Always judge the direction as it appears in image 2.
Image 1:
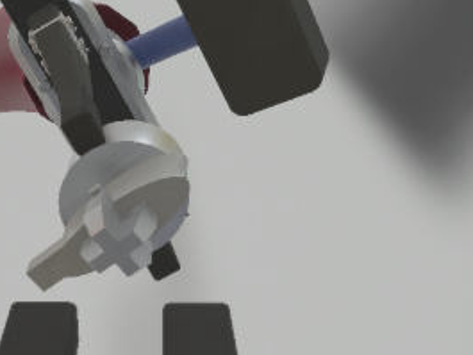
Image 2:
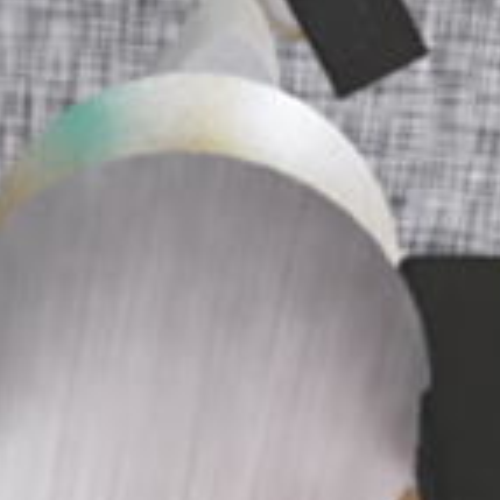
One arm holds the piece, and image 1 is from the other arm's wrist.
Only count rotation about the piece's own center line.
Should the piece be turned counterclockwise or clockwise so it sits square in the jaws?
Counterclockwise
